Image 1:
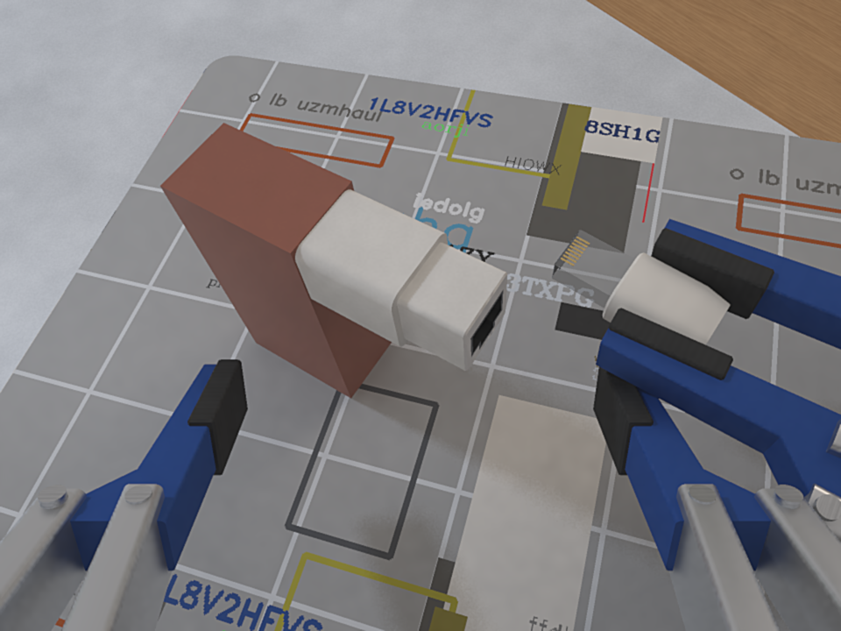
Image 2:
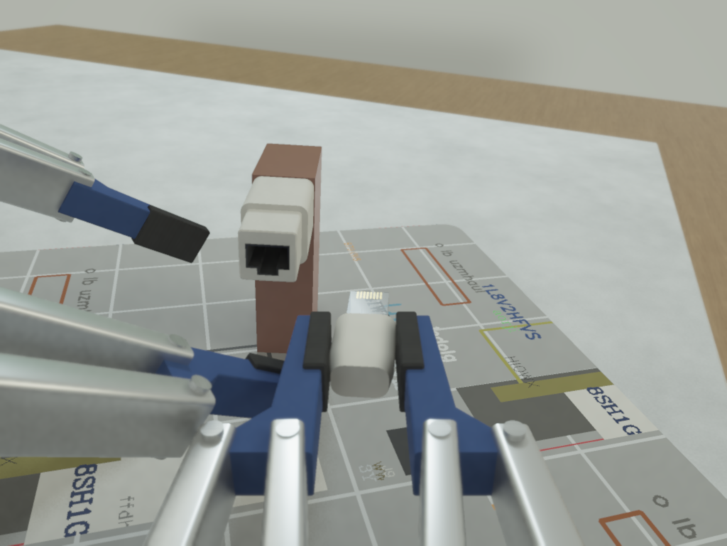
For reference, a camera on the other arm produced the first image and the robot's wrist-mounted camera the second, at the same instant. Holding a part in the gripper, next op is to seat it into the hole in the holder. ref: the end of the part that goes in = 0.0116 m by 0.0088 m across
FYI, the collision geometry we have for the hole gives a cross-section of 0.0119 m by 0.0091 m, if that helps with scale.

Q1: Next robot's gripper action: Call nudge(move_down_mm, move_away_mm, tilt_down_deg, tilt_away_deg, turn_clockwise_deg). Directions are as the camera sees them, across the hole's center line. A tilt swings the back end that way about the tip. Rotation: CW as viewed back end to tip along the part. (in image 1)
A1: nudge(21.4, -25.7, -5, 0, 3)
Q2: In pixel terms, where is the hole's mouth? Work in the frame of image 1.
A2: (487, 323)
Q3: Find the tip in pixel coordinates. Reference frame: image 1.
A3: (565, 253)
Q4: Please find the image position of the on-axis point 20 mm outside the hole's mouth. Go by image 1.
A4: (574, 367)
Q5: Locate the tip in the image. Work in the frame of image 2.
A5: (369, 300)
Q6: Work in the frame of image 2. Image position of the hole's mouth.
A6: (267, 256)
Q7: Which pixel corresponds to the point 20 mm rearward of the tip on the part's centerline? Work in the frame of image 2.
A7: (364, 340)
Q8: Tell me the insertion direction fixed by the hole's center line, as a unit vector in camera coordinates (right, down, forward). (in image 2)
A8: [0.00, -0.48, 0.88]
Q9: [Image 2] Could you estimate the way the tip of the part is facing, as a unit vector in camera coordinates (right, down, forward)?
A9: [0.08, -0.51, 0.86]
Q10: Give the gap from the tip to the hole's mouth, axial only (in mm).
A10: 3.5
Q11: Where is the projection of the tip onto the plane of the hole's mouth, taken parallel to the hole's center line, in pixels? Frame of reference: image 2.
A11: (369, 294)
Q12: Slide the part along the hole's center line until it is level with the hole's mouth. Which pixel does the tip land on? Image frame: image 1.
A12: (552, 247)
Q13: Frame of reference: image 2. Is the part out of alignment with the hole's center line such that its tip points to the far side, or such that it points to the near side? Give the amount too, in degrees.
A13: 2.9 degrees to the near side
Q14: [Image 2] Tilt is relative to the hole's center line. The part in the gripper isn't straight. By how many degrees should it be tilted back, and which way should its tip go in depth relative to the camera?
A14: 2.9°, tip away from the camera
